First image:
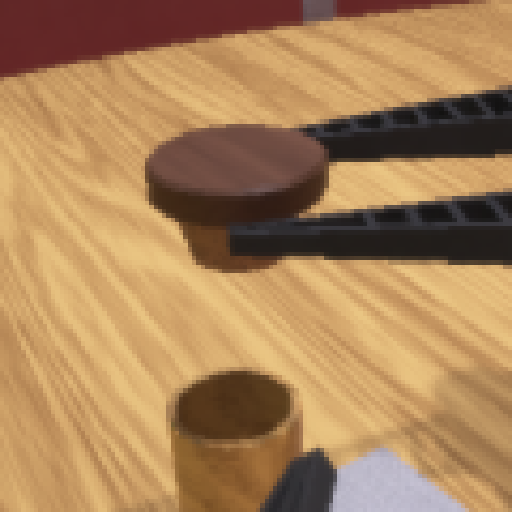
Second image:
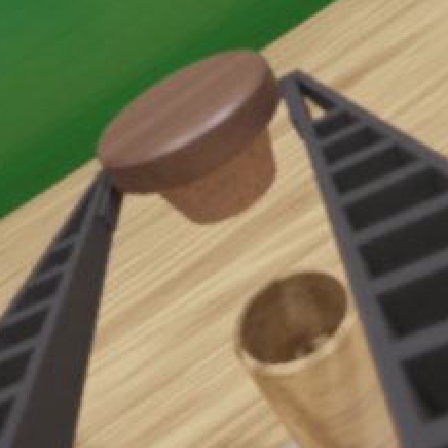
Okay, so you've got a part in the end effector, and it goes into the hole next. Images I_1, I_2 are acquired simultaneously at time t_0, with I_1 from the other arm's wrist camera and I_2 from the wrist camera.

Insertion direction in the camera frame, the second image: [0.49, 0.81, 0.31]
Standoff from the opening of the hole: 39.7 mm
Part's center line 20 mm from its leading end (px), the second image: [185, 113]
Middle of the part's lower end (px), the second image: [230, 189]
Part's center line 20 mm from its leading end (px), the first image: [236, 167]
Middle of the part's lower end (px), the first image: [240, 249]
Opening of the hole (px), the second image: [292, 314]

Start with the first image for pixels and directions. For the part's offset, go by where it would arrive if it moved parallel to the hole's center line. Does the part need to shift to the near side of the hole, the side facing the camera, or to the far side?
near
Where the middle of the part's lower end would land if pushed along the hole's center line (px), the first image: [248, 392]
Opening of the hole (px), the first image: [234, 404]
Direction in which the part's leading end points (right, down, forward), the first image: [-0.04, 0.84, 0.54]
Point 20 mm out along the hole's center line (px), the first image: [228, 335]
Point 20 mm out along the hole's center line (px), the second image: [254, 253]
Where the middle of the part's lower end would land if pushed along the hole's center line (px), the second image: [310, 320]
